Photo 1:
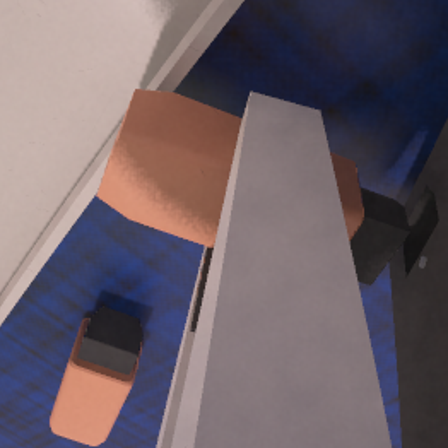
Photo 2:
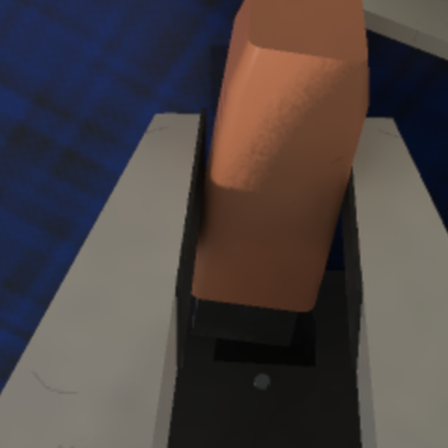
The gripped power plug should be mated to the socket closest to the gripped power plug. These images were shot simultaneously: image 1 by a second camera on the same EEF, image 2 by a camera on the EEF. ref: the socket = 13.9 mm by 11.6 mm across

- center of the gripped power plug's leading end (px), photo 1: (387, 238)
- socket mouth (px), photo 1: (419, 227)
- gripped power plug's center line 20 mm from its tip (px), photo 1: (281, 202)
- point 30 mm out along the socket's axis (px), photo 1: (250, 185)
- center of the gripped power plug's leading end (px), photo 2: (242, 306)
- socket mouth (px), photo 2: (267, 327)
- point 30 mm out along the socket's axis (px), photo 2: (272, 154)
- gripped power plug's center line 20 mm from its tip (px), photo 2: (267, 198)
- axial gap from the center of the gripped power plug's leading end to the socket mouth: 4.6 mm
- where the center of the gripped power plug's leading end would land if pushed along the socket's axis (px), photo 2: (242, 331)
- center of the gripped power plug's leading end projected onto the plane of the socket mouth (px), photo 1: (411, 244)
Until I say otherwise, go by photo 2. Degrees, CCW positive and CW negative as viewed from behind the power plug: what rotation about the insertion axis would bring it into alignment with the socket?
-3°
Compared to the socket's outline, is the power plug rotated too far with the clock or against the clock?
against
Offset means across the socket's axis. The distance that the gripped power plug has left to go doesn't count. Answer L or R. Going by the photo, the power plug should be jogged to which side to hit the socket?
R
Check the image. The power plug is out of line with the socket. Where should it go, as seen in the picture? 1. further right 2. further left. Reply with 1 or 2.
1
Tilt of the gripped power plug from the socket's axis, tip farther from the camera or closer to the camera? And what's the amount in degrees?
3° farther
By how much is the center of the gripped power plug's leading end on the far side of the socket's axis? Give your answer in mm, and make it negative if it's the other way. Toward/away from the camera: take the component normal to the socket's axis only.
-0.6
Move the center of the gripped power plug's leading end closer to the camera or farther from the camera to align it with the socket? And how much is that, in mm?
0.6 mm farther
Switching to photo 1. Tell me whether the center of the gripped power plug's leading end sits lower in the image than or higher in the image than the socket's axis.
lower
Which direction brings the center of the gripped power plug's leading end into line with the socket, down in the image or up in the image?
up
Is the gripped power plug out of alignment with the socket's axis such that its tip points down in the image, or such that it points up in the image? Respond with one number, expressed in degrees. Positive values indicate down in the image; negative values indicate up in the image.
5
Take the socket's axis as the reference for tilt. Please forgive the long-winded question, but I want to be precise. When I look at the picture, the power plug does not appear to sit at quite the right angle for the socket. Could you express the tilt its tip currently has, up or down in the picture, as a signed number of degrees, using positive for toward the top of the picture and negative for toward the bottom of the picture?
-5°
